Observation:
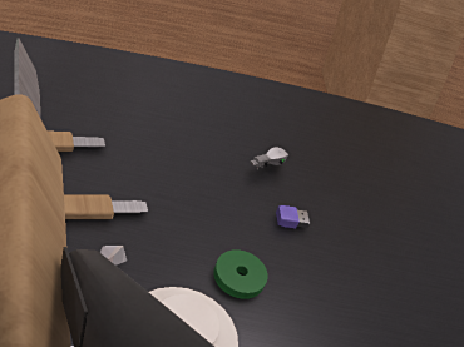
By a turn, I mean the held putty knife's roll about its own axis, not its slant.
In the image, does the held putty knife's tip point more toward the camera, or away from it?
away
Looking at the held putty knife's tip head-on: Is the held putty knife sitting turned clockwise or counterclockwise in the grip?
clockwise
